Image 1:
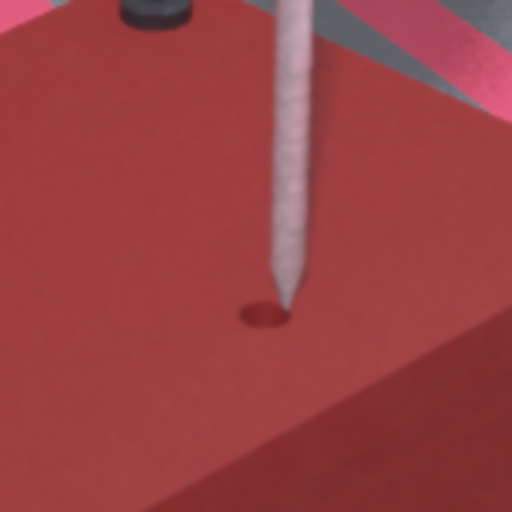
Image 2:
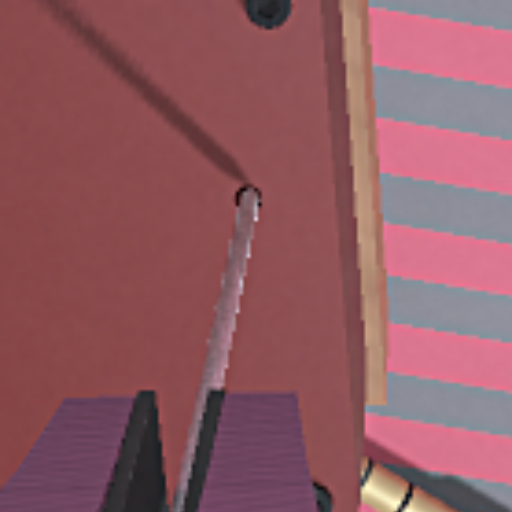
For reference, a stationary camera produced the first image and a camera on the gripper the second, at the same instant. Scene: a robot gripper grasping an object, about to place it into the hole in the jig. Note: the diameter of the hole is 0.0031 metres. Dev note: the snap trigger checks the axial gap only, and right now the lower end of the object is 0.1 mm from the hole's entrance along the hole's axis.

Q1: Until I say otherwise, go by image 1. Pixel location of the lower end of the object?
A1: [286, 308]

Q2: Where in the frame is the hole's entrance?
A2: [264, 315]

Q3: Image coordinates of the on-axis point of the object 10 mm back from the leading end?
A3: [290, 160]

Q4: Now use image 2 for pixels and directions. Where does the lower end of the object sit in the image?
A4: [251, 188]

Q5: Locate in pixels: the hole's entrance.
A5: [248, 198]

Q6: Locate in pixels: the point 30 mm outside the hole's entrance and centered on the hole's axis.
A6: [222, 322]

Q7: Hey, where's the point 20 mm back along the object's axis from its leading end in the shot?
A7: [235, 265]

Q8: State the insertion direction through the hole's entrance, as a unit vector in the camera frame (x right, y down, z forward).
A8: [0.04, -0.41, 0.91]

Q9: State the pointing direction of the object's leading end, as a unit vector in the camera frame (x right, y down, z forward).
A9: [0.04, -0.41, 0.91]

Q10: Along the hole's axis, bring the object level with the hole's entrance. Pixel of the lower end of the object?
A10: [252, 187]

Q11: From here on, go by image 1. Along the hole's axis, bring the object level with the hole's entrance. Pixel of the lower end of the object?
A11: [286, 310]

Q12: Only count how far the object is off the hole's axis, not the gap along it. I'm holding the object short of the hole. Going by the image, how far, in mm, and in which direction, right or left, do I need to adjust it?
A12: 1.3 mm, left

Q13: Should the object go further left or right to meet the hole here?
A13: left

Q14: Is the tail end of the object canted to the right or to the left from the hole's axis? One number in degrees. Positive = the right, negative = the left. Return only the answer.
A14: 0

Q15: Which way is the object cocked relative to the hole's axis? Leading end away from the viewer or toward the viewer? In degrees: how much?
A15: 0 degrees
